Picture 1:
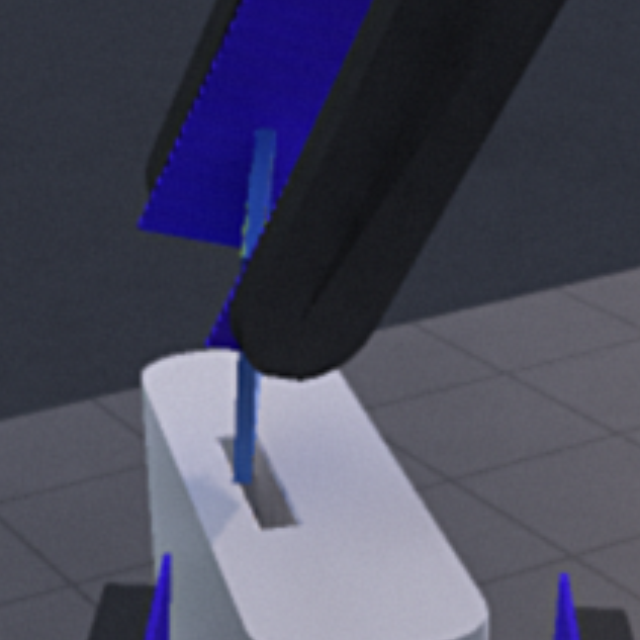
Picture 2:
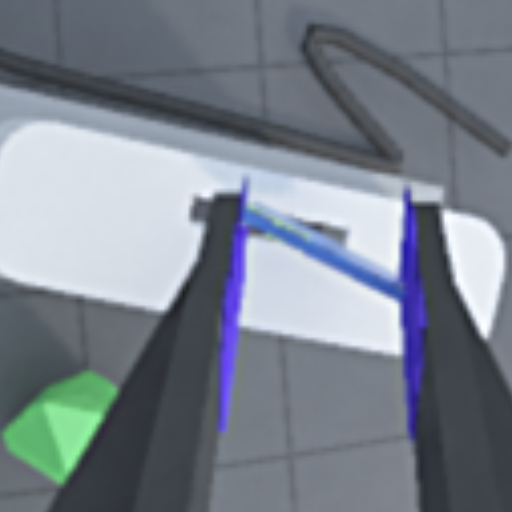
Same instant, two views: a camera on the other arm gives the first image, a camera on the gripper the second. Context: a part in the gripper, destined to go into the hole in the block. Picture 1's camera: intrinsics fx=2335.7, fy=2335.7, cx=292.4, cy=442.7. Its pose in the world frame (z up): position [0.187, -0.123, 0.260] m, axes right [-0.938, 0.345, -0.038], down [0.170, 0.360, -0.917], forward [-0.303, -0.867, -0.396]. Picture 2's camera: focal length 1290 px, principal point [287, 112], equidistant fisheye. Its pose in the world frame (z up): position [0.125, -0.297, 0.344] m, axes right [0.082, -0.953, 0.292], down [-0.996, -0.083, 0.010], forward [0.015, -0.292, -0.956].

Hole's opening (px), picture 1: [257, 479]
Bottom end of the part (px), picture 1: [248, 416]
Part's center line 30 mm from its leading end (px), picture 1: [258, 205]
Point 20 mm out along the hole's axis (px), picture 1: [249, 315]
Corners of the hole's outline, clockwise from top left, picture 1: [218, 437], [253, 433], [299, 523], [261, 528]
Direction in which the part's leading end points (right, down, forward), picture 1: [-0.05, 0.75, 0.66]
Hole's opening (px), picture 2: [269, 225]
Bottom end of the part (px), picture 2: [321, 241]
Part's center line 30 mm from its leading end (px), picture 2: [323, 254]
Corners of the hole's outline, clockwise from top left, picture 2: [193, 194], [349, 228], [343, 254], [187, 221]
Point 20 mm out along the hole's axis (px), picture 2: [309, 238]
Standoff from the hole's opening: 4.8 mm
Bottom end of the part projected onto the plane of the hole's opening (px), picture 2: [311, 238]
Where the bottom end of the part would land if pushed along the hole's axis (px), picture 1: [250, 454]
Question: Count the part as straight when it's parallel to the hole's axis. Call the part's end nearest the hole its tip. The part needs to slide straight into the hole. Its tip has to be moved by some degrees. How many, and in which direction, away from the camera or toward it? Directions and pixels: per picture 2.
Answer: 18 degrees, toward the camera.
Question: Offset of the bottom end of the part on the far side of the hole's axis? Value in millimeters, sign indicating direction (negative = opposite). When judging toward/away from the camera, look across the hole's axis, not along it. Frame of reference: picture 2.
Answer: 7.3
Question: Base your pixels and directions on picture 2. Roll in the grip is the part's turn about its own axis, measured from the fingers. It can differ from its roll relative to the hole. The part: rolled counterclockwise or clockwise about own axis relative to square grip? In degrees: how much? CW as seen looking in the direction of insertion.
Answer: Clockwise, 25°
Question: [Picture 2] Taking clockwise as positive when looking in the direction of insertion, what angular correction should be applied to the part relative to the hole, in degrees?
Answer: -15°
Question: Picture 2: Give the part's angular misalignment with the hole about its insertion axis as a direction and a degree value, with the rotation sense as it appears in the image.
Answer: clockwise 15 deg
